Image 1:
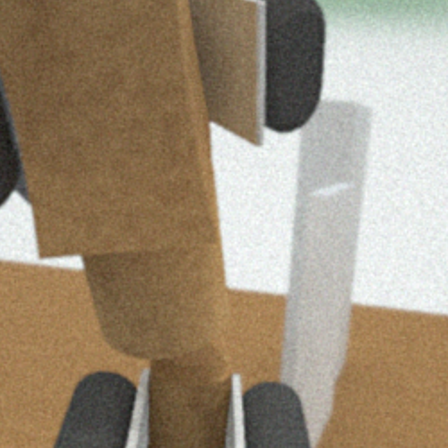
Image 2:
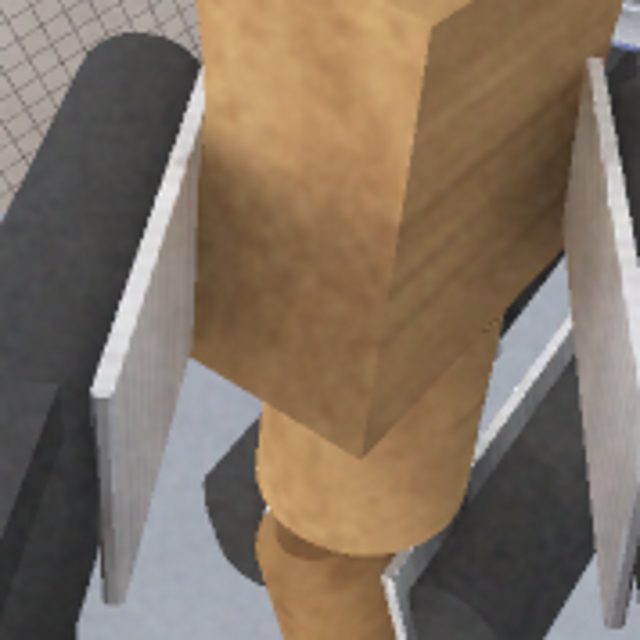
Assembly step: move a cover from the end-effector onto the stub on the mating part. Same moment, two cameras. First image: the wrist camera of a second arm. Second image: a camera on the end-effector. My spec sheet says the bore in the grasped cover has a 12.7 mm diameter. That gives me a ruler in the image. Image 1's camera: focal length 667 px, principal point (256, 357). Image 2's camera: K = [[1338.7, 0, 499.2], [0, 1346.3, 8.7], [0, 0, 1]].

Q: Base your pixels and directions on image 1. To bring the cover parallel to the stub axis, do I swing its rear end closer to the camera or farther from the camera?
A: Farther

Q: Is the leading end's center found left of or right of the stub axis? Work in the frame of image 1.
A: Left

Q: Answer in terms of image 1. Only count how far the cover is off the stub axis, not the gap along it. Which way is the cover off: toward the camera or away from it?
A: Toward the camera, 2.2 mm.

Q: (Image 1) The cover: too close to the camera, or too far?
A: Too close

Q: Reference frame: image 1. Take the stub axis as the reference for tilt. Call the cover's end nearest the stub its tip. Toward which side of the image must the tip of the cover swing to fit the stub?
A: Left
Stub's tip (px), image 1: (192, 352)
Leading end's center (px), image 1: (165, 317)
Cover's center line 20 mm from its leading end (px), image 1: (139, 183)
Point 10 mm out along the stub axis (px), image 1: (197, 288)
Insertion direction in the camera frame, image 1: [-0.10, 0.87, 0.47]
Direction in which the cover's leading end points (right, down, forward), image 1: [0.06, 0.75, 0.66]
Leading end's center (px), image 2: (362, 469)
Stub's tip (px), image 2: (321, 518)
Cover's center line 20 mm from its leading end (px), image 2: (392, 283)
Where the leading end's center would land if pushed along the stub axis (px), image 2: (373, 516)
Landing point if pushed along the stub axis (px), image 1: (163, 358)
